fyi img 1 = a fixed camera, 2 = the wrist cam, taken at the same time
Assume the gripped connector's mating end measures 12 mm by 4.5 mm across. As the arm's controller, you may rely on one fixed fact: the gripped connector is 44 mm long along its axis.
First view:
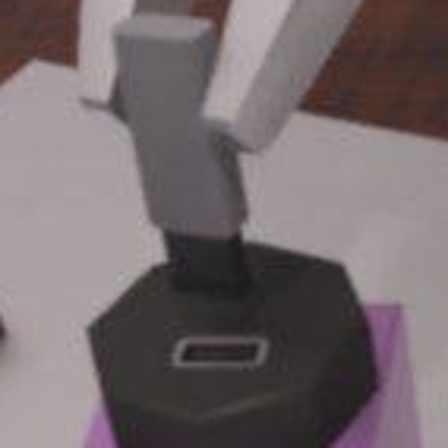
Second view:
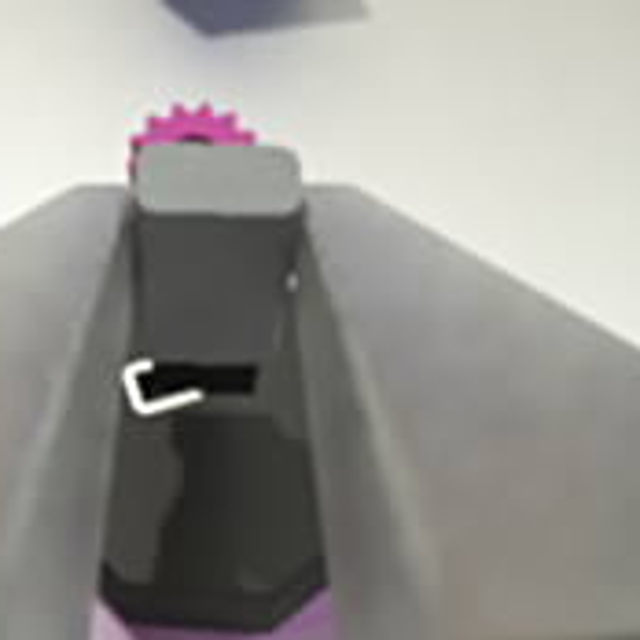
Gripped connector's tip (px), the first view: [212, 290]
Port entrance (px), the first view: [220, 352]
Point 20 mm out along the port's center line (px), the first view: [197, 247]
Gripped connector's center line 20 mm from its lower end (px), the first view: [190, 176]
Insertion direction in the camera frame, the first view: [0.11, 0.80, 0.59]
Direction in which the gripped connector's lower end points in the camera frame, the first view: [0.11, 0.85, 0.52]
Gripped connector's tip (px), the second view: [203, 377]
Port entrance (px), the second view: [185, 375]
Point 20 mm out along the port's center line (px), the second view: [182, 292]
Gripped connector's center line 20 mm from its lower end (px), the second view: [209, 301]
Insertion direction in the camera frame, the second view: [0.00, 0.60, 0.80]
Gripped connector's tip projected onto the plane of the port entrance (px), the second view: [203, 408]
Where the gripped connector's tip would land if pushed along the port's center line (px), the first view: [222, 332]

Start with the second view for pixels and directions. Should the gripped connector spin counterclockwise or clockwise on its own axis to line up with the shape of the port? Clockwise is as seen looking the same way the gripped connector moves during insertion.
Counterclockwise

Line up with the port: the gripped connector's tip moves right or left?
Left

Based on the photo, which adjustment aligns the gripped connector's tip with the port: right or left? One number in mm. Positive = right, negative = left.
-2

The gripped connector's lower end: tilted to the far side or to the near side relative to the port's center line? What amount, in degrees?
5 degrees to the far side

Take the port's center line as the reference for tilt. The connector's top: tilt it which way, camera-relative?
Away from the camera.

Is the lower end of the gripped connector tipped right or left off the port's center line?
Left

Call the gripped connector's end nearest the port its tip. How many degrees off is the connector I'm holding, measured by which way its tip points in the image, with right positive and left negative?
-2°

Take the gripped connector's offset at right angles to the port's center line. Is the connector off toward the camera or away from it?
toward

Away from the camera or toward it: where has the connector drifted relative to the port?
Toward it

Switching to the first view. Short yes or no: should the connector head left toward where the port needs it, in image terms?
Yes

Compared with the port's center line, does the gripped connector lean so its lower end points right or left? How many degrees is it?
1 degree left
